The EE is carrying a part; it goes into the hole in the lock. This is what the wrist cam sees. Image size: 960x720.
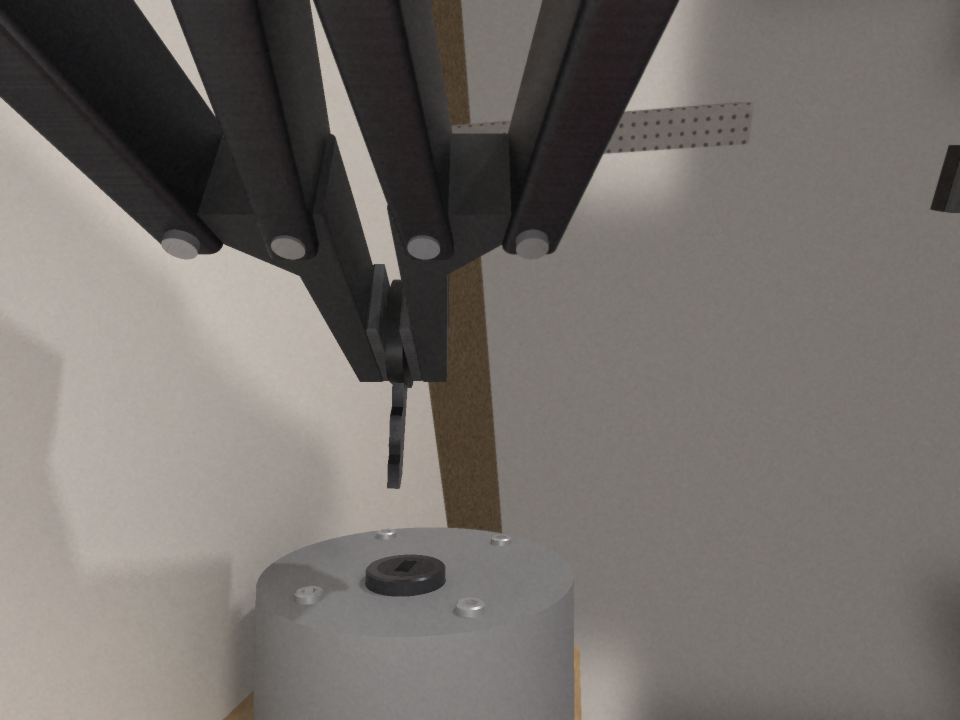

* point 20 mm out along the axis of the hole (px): [406, 473]
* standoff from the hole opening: 0.0174 m
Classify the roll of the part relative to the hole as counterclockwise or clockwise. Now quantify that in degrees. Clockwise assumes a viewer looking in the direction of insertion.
counterclockwise, 10°
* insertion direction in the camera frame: [0.00, 1.00, -0.04]
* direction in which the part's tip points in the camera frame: [-0.03, 0.98, -0.19]
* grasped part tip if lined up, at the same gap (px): [406, 485]
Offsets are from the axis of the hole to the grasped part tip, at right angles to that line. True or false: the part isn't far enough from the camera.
True
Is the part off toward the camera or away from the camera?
toward the camera
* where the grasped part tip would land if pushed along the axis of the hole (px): [392, 572]
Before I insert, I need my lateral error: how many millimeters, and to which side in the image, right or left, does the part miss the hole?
2.8 mm, left
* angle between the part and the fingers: 73°
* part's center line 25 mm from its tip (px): [400, 372]
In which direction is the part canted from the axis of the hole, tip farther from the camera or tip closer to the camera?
closer
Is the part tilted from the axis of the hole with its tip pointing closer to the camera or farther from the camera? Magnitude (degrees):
closer, 8°
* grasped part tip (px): [393, 488]
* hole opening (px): [406, 566]
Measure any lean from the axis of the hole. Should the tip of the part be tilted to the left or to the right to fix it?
The tip should be tilted to the right.
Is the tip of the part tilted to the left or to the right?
The tip is tilted to the left.
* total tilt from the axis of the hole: 9°
